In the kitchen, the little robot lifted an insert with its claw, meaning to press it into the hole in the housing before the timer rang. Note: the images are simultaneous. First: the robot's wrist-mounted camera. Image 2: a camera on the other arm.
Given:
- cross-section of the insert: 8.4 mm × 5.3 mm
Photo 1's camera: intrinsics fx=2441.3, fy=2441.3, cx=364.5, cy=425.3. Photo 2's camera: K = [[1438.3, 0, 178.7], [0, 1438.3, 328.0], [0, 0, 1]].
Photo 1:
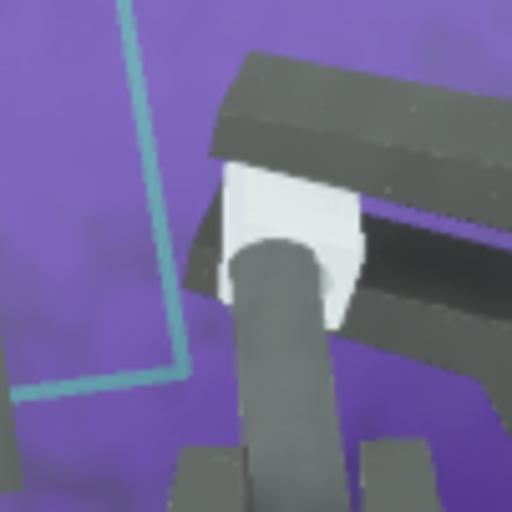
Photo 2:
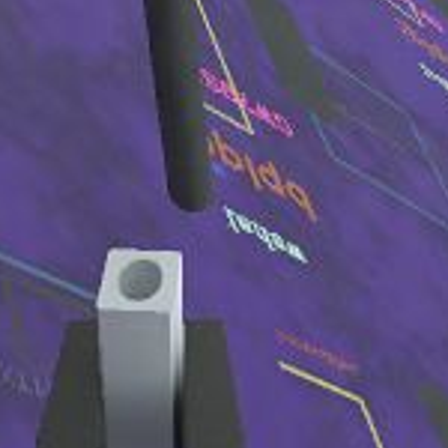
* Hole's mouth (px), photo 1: x=291, y=277
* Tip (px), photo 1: x=273, y=262
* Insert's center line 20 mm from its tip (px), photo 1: x=285, y=381
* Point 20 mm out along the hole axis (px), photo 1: x=293, y=373
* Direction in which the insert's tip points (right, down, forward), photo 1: [-0.08, -0.58, 0.81]
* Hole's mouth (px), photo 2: x=140, y=279
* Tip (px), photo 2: x=190, y=191
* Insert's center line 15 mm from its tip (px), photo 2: x=178, y=84
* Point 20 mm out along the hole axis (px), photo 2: x=134, y=136
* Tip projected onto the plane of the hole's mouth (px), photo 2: x=191, y=263
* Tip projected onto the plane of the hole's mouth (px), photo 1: x=272, y=215

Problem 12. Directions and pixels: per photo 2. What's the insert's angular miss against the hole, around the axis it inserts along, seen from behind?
19.2 degrees counterclockwise

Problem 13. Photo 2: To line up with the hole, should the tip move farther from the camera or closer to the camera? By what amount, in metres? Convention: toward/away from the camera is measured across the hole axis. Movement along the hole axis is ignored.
0.0030 m closer

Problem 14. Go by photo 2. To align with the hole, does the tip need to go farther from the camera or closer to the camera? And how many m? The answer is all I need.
0.0030 m closer

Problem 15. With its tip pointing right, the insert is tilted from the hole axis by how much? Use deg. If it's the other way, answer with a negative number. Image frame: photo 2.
4.9

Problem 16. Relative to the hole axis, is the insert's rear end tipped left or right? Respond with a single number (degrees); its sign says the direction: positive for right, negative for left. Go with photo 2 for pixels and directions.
-4.9

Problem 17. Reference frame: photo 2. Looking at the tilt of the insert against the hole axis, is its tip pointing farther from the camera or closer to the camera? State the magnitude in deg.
3.8° farther

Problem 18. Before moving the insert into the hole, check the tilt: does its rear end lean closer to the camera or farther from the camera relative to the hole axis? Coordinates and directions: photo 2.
Closer
